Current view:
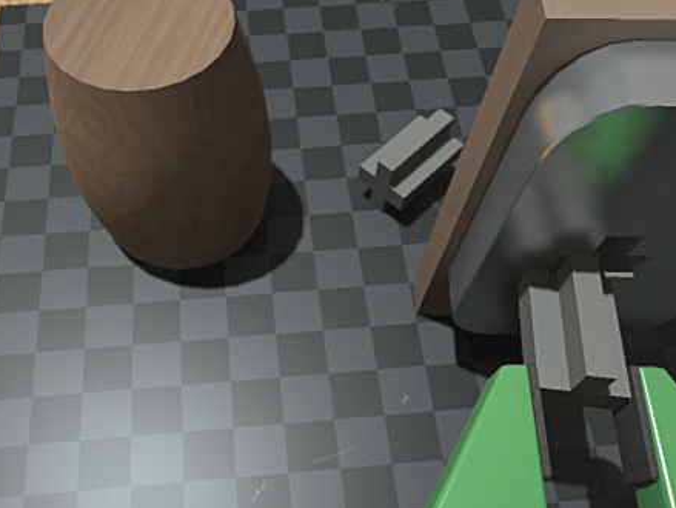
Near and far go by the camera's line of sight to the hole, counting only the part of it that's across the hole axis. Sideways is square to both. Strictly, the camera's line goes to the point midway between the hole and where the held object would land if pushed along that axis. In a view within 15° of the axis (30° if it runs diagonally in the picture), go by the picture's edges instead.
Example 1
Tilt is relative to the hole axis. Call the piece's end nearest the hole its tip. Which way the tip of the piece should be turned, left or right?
It should be turned to the left.
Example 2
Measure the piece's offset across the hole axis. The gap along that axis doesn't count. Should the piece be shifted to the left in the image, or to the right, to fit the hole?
It should be shifted to the right.
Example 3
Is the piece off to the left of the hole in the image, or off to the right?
It's off to the left.
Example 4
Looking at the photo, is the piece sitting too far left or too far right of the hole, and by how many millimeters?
Too far left, 7 mm
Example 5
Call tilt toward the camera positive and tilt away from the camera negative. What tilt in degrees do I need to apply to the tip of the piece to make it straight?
+8°
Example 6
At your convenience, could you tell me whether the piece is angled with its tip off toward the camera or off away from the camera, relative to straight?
Away
